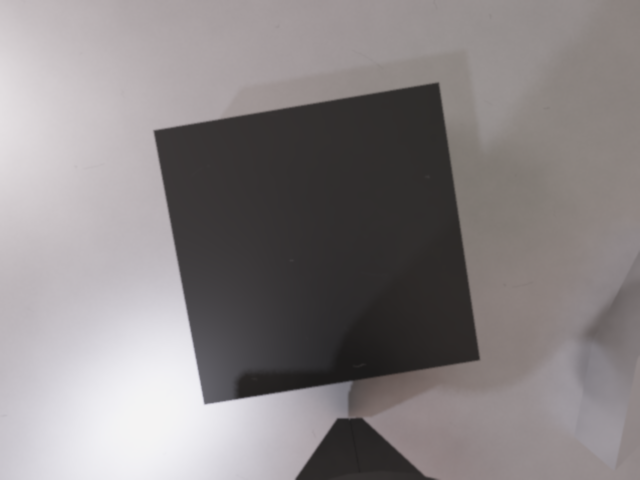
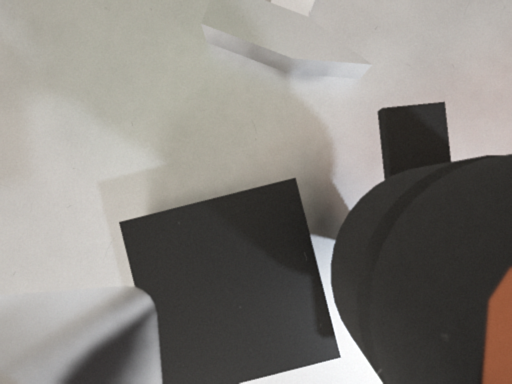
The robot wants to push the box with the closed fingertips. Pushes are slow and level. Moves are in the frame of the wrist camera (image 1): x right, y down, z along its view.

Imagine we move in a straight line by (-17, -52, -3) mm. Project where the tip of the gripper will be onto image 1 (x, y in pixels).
(304, 289)

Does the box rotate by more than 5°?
Yes.
